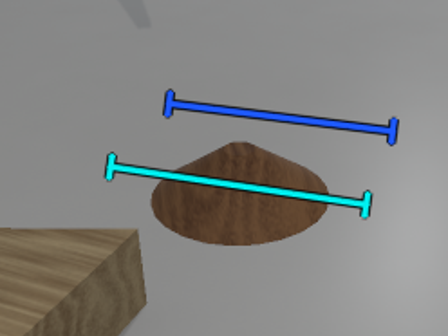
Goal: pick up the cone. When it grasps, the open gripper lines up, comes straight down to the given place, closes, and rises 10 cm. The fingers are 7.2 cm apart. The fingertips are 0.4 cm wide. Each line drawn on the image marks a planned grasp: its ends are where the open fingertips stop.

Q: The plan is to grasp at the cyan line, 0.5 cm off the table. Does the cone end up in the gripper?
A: No
